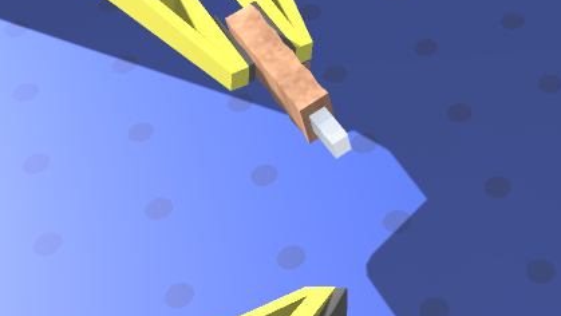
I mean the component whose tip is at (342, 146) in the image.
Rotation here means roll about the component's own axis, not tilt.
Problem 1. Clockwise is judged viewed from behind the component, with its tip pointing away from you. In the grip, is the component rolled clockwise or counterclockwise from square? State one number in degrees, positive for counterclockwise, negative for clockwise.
-15.2
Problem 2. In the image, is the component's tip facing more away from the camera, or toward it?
toward
